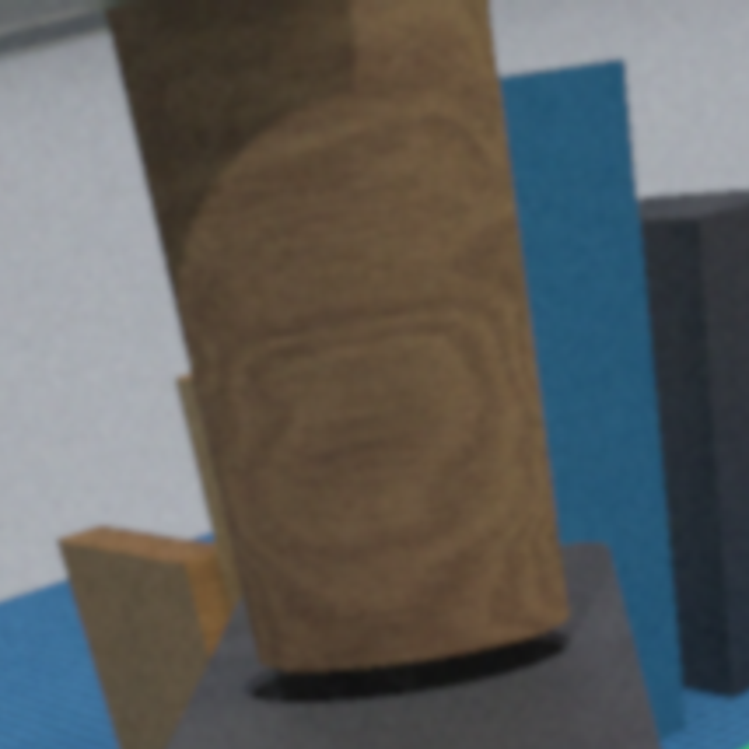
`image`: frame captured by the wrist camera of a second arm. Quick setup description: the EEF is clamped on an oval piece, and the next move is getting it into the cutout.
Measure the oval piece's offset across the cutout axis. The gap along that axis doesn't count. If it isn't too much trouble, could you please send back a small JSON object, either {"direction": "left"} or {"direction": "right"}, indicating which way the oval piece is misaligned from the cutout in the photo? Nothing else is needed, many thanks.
{"direction": "right"}
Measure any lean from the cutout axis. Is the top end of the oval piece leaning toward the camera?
No
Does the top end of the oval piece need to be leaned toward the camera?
Yes
